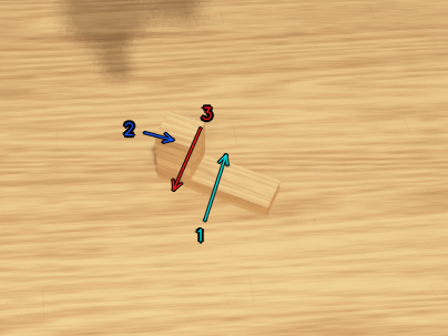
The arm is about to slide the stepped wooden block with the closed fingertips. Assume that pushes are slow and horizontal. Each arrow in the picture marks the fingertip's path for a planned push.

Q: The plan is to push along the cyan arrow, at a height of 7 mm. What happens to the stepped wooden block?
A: It slides, and turns counterclockwise by about 65° (seen from above).
